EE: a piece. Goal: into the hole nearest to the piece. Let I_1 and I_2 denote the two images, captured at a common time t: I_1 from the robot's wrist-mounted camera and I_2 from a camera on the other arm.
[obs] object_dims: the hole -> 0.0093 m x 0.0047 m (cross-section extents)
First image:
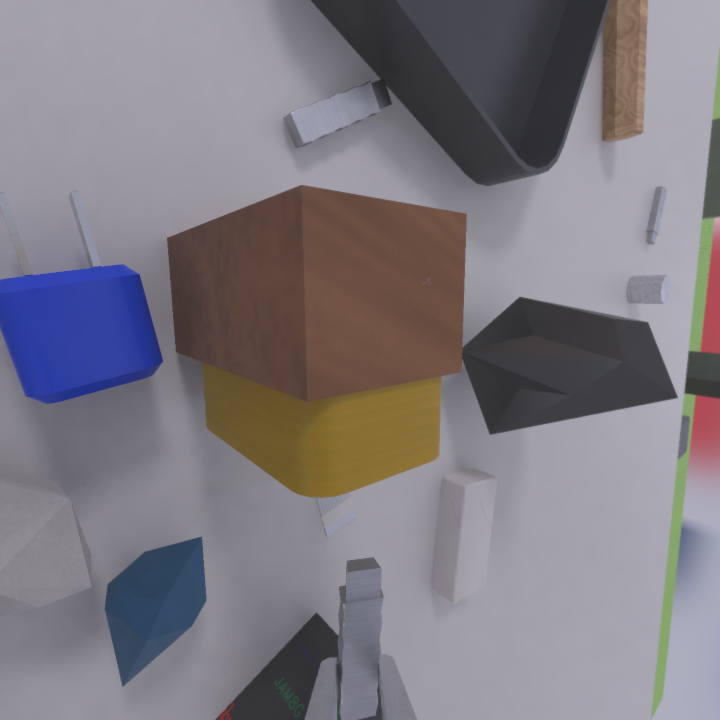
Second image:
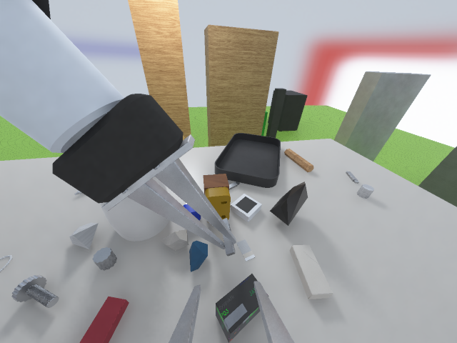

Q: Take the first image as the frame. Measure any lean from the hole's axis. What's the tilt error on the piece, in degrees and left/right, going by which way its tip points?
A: 2.4° right

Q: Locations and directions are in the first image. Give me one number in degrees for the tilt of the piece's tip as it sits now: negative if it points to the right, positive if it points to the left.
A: -2.4°

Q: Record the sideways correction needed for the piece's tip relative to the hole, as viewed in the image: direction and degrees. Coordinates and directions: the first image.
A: Left, 2.4°

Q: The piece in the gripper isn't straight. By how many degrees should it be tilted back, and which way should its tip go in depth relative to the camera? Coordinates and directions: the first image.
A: 3.8°, tip away from the camera

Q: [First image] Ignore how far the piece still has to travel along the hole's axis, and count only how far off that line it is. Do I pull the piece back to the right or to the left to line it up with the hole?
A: right

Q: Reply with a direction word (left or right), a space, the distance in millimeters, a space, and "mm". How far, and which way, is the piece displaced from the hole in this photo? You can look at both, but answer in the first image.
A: left 3.2 mm

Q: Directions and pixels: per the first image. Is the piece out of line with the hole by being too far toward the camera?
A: Yes

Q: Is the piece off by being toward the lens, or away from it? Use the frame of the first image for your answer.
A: Toward the lens, 1.6 mm.

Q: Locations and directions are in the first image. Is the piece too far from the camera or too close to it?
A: Too close to the camera, by 1.6 mm.
